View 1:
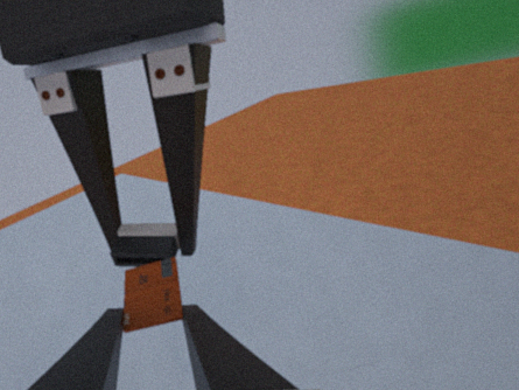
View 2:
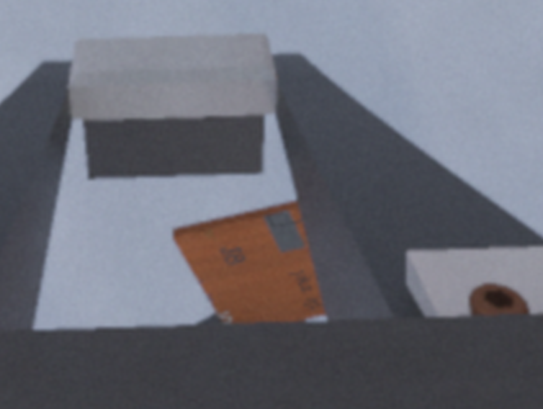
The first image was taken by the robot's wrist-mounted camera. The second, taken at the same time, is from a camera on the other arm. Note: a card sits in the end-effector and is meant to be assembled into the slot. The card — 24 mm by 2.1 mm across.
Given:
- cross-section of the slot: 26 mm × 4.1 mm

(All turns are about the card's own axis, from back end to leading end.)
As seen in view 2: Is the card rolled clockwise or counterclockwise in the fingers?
clockwise

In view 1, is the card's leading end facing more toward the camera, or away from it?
away

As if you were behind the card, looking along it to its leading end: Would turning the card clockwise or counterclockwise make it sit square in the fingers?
clockwise

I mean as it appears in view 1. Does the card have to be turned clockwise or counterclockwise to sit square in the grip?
clockwise
